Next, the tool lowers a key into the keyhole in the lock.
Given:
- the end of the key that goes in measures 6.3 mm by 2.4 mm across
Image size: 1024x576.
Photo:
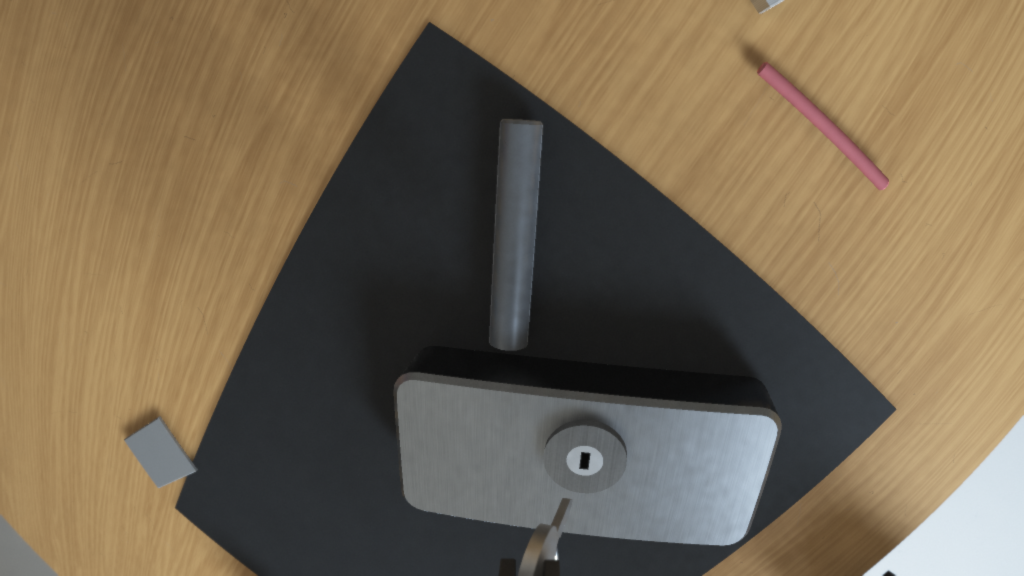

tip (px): [568, 500]
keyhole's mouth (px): [584, 460]
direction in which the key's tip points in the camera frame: [0.33, -0.29, 0.90]
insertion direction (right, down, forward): [0.19, -0.31, 0.93]
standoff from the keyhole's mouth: 23.9 mm
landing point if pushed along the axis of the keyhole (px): [575, 455]

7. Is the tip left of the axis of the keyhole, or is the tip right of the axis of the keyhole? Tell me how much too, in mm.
left, 3.4 mm

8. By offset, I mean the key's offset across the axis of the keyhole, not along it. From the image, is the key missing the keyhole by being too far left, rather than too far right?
Yes

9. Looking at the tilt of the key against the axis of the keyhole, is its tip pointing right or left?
right

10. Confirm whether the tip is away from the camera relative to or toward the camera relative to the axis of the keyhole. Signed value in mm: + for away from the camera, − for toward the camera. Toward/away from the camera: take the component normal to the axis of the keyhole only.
-1.6
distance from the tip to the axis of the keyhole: 3.7 mm
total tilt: 8.2°
